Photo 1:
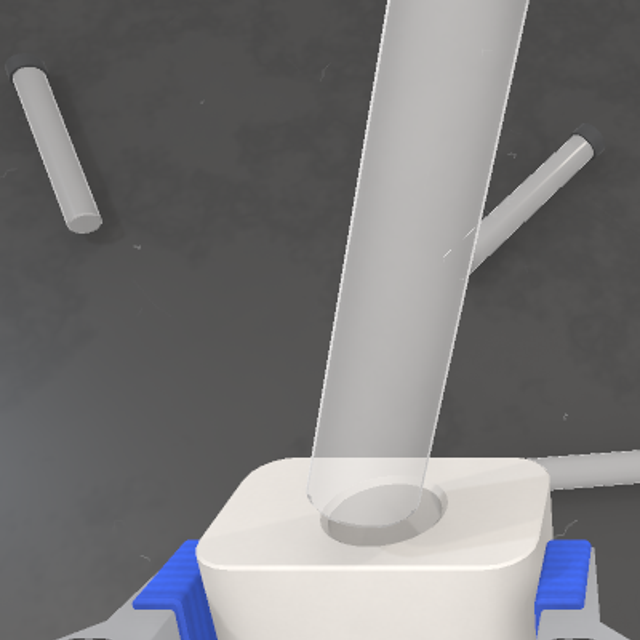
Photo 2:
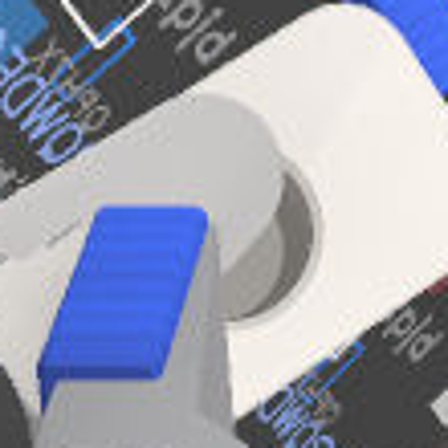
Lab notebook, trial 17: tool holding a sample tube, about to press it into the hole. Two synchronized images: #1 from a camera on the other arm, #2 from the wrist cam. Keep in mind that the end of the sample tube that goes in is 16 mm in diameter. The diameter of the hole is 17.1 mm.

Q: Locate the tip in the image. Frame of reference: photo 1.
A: x=363, y=499
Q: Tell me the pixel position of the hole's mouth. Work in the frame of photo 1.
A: x=384, y=509
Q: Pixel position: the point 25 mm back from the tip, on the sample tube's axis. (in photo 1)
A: x=392, y=345
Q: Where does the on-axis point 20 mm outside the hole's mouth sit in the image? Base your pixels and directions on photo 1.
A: x=367, y=394
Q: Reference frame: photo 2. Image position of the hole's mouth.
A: x=227, y=234
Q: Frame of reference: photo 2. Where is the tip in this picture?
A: x=203, y=173
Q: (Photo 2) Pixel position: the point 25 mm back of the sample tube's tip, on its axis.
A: x=154, y=215
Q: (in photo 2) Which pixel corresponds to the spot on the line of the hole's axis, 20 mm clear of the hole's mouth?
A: x=235, y=225
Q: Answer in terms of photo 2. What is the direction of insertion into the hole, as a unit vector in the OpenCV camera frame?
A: [-0.19, 0.22, 0.96]
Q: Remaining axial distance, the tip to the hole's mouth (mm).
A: 6 mm
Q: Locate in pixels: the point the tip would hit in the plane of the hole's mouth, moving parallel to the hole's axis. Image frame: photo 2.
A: x=202, y=177
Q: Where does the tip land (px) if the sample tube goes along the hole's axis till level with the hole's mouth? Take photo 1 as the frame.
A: x=368, y=532
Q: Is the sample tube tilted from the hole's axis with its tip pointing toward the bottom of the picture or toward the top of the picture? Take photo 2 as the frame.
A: Up
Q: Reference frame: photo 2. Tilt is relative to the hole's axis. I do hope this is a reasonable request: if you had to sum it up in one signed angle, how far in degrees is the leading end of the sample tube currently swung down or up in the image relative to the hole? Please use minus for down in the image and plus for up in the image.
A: +12°
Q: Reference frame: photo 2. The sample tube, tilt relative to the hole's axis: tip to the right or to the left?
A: Right
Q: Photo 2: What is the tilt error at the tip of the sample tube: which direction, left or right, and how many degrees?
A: Right, 11°
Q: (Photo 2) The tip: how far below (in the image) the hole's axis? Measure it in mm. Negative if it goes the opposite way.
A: -6
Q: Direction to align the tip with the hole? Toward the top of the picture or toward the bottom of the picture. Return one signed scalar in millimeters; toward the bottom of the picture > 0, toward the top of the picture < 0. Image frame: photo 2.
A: 6
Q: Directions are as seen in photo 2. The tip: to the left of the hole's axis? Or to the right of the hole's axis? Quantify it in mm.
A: 3 mm left
